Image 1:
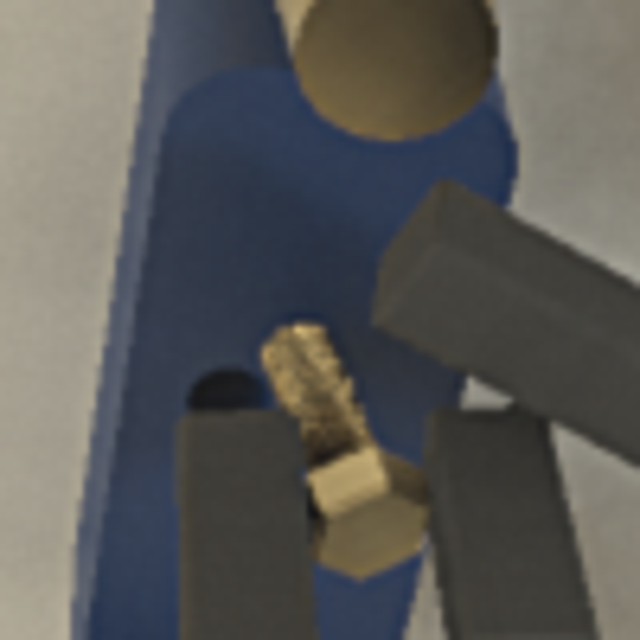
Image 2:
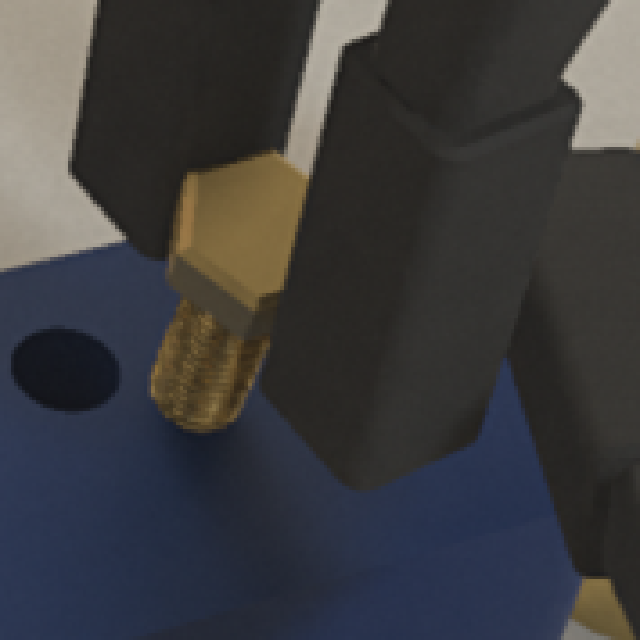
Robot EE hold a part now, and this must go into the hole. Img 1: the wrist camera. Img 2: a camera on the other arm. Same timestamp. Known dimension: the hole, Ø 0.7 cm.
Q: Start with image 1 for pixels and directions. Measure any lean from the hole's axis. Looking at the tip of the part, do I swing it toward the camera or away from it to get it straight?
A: Away

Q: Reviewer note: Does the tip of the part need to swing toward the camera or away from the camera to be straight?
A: The tip needs to swing 8° away from the camera.

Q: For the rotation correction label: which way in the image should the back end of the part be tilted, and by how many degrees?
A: Left, 13°

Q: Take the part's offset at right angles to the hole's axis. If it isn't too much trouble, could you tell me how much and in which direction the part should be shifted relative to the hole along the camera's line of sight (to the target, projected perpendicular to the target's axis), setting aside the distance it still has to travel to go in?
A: 6 mm away from the camera

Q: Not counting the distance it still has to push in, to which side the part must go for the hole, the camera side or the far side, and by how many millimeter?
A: To the far side, 6 mm.
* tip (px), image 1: [295, 349]
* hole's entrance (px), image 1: [228, 401]
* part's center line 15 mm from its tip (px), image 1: [349, 475]
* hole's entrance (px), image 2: [65, 369]
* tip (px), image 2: [196, 389]
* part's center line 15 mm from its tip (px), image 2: [243, 277]
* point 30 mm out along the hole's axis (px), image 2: [130, 18]
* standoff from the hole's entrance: 0.001 m
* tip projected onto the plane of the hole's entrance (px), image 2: [193, 398]
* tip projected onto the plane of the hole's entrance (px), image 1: [295, 343]
